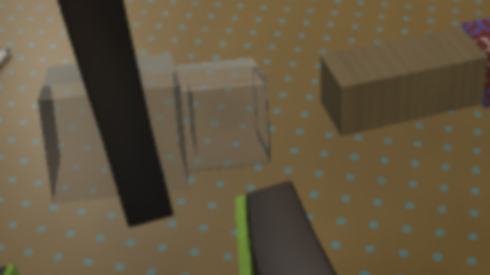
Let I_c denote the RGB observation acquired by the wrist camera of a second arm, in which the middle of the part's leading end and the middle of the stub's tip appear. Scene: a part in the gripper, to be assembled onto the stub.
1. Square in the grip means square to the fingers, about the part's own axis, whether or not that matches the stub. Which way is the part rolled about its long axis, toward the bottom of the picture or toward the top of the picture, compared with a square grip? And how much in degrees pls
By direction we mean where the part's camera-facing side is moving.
up, 8 degrees

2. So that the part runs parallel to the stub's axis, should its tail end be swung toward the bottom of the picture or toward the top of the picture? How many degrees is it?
down, 6 degrees

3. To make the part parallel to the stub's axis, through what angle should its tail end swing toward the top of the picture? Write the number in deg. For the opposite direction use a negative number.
-6

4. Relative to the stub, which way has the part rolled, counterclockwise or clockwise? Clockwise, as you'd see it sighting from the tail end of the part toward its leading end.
counterclockwise

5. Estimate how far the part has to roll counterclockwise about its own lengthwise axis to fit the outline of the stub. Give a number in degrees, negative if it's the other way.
-19

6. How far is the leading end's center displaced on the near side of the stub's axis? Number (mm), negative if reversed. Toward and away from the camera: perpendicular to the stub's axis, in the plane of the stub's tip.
1.9
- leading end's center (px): [261, 109]
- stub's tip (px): [330, 95]
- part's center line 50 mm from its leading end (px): [57, 130]
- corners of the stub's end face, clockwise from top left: [320, 54], [341, 87], [340, 136], [320, 102]
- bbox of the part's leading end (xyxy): [251, 56, 271, 165]
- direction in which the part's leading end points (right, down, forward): [0.99, -0.11, 0.08]
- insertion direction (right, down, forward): [0.97, -0.22, 0.13]
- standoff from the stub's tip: 18.6 mm
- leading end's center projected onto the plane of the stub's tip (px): [332, 94]
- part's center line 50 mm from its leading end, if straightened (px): [60, 153]
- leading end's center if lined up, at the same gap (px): [260, 110]
